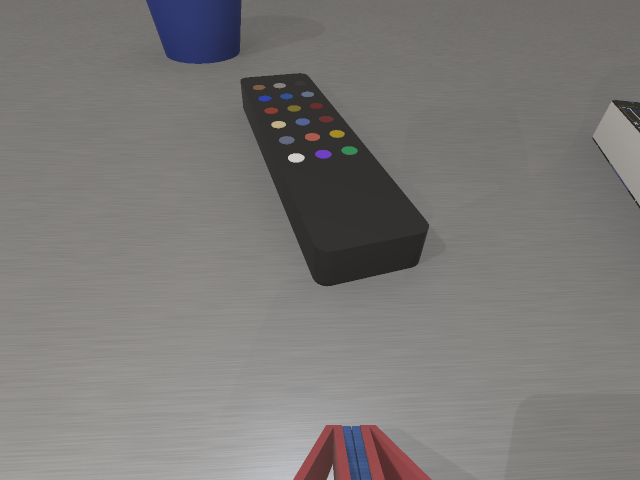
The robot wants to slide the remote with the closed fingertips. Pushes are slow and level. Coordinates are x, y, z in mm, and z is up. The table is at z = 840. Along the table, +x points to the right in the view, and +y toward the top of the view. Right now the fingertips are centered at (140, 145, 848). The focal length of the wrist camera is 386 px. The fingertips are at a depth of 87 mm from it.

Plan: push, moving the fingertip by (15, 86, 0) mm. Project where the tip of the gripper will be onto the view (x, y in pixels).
(375, 209)

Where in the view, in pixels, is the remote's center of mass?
(309, 149)

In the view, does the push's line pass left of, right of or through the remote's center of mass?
Right of it

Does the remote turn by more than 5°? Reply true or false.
true
